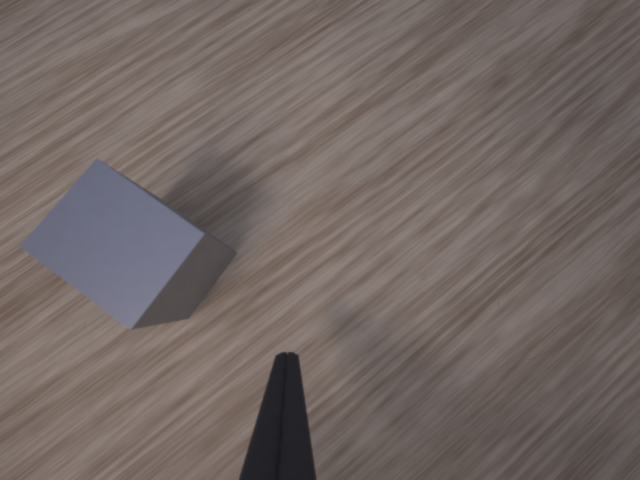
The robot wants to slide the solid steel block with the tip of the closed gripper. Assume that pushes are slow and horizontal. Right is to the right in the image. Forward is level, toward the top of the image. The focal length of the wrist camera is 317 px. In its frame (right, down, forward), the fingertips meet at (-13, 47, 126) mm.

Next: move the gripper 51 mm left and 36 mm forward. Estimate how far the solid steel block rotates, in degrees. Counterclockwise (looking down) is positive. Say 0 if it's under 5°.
0

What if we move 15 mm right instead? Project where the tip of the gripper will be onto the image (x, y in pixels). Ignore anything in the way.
(326, 358)

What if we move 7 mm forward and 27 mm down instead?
(292, 332)

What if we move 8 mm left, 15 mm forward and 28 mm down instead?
(276, 315)

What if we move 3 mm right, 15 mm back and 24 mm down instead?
(297, 381)

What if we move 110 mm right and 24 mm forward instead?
(552, 297)

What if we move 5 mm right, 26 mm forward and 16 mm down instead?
(303, 293)

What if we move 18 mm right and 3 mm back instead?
(332, 366)

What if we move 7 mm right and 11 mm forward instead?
(304, 329)
